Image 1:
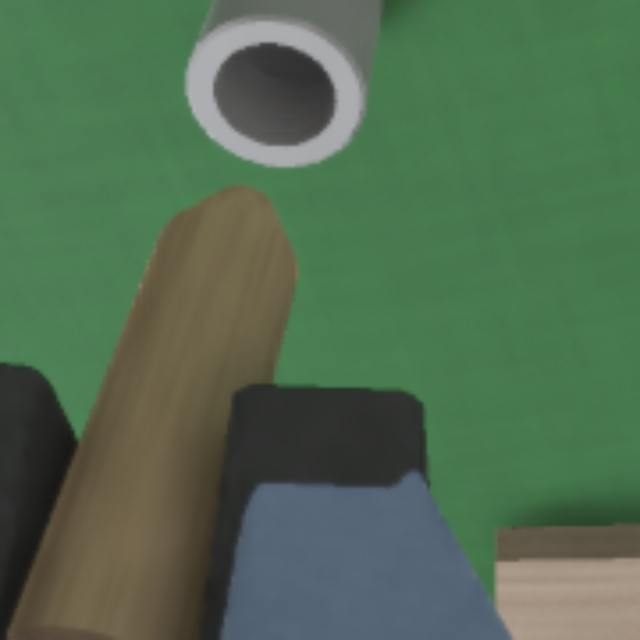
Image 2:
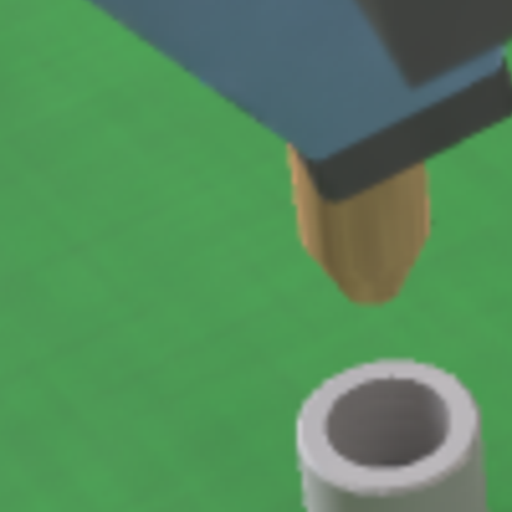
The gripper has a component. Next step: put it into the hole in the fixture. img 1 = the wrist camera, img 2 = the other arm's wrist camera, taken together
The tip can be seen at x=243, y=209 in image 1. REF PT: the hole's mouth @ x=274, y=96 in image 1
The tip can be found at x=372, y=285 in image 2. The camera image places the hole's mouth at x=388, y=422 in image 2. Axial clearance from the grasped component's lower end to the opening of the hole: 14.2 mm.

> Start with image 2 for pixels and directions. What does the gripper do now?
It's lined up and straight, so slide it straight in.
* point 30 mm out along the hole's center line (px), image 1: x=201, y=370
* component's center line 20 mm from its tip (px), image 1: x=177, y=421
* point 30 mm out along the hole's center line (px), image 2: x=356, y=117
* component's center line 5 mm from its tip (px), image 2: x=366, y=233
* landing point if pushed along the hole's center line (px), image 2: x=387, y=422
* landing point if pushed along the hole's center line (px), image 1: x=274, y=96
